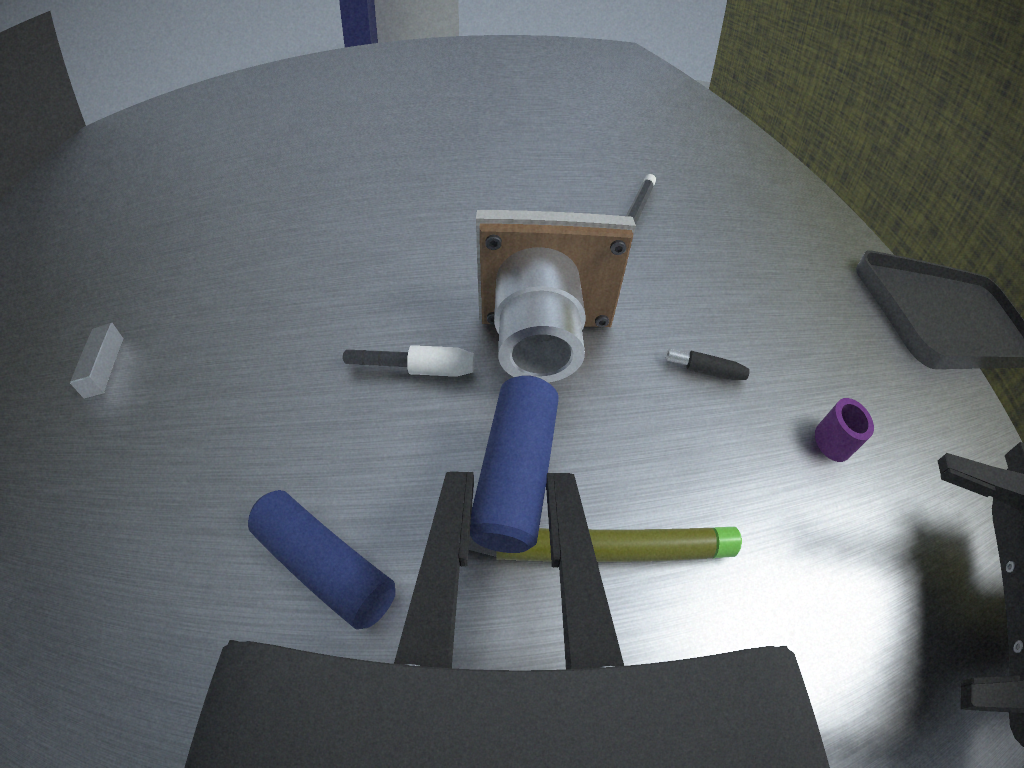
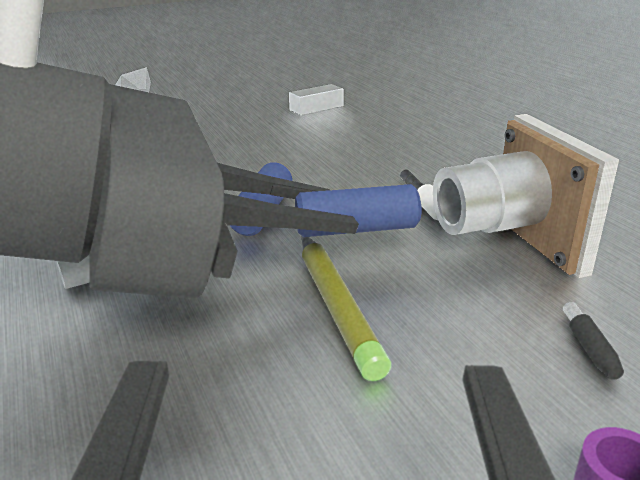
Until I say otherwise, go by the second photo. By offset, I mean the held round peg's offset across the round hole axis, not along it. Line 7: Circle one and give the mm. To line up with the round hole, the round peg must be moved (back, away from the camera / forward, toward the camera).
Forward, toward the camera, 4.5 mm
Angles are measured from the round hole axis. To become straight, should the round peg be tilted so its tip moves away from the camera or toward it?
It should be tilted so its tip moves away from the camera.
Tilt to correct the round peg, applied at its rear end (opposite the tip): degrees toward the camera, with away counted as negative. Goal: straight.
8.2°
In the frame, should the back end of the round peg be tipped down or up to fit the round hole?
down
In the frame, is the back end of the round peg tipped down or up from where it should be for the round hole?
up
